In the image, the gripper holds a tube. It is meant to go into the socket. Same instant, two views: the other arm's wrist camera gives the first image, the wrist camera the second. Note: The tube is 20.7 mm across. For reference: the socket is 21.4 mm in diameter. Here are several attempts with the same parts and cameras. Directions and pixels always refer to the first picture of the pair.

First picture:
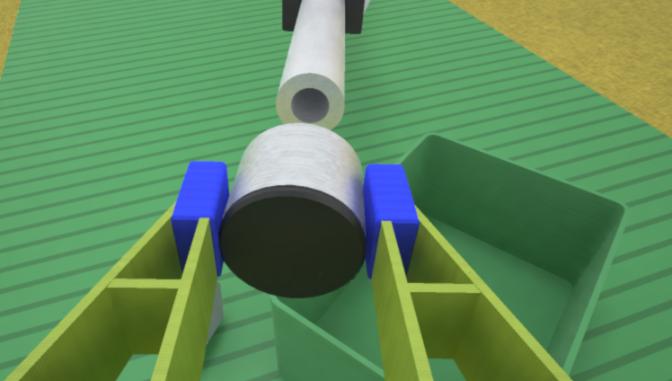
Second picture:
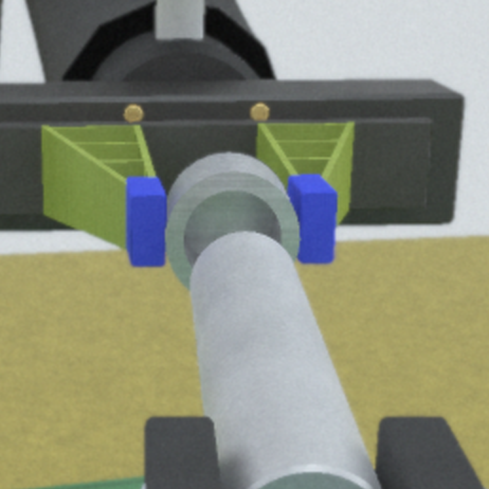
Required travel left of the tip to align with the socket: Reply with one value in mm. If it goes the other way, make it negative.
0.0

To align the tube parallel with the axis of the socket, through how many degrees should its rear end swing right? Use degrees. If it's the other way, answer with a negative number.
0

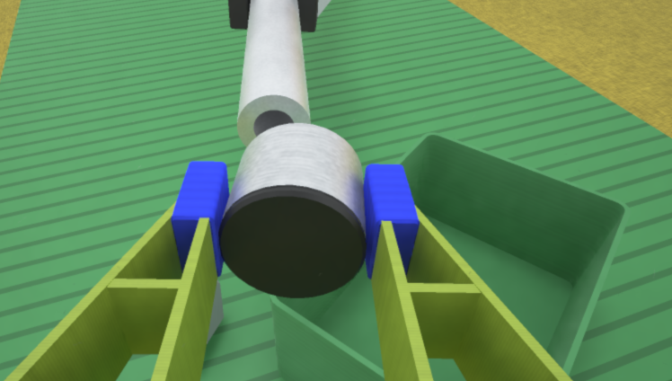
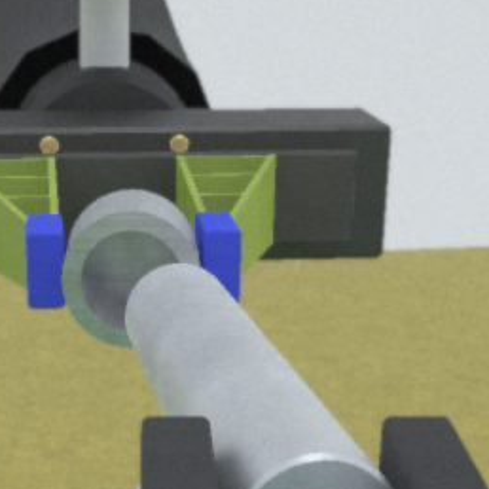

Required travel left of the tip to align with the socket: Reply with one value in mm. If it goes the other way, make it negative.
-9.0

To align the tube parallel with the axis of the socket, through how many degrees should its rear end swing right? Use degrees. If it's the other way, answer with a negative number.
7

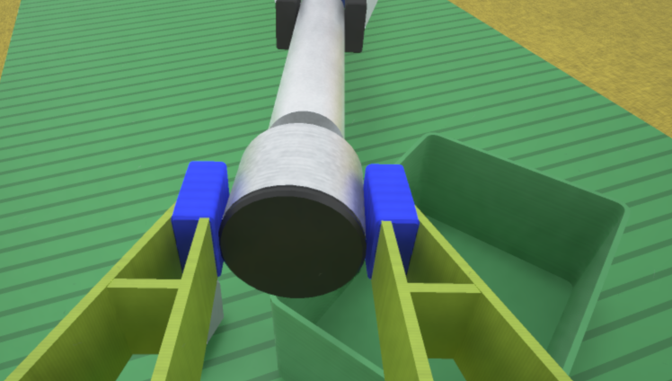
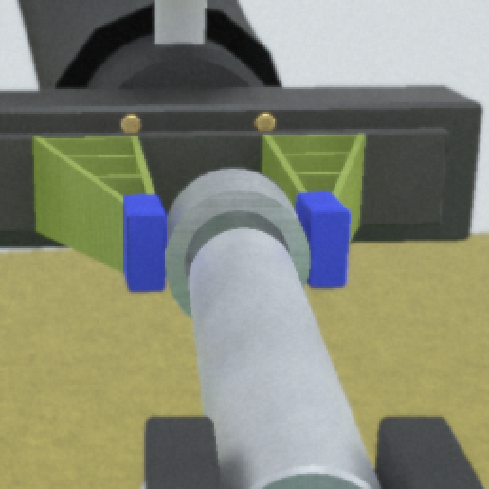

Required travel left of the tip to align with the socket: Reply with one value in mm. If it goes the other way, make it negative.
0.0

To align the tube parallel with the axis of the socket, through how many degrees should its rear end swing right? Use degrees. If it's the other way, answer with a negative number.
0

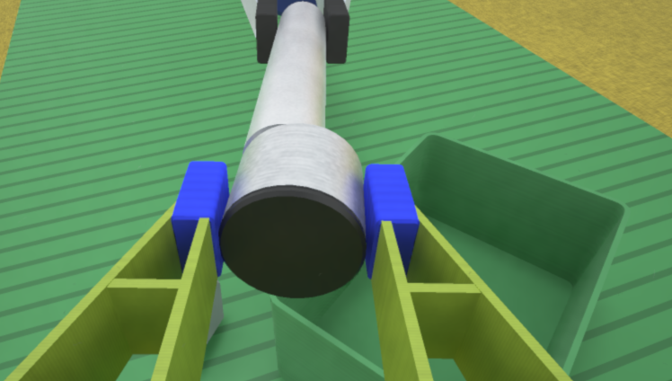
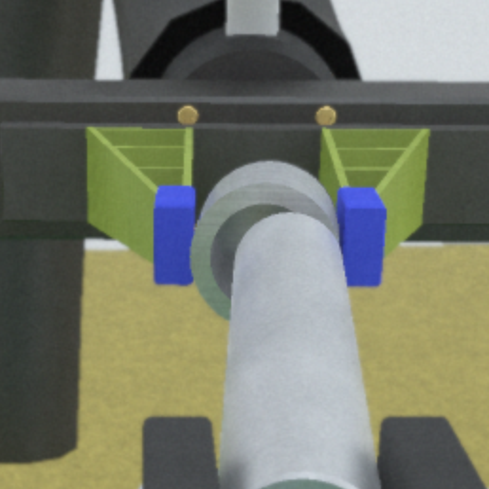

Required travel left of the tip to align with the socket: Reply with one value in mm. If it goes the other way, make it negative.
-4.7

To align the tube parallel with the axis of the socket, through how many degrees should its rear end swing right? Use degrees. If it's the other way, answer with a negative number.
2

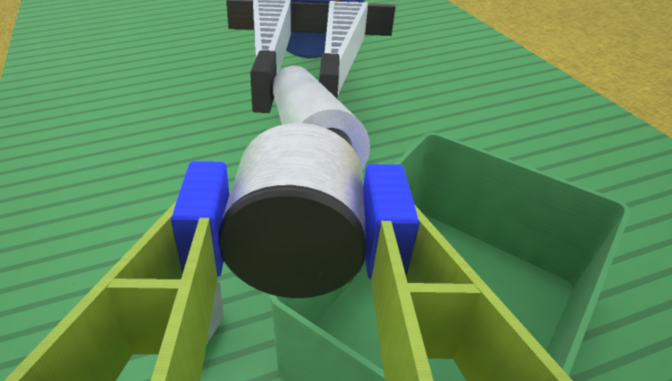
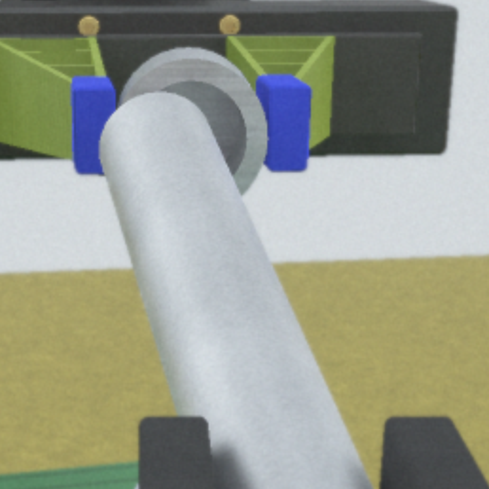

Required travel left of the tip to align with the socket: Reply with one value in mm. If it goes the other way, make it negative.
6.7

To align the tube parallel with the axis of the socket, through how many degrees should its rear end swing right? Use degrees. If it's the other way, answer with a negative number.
9
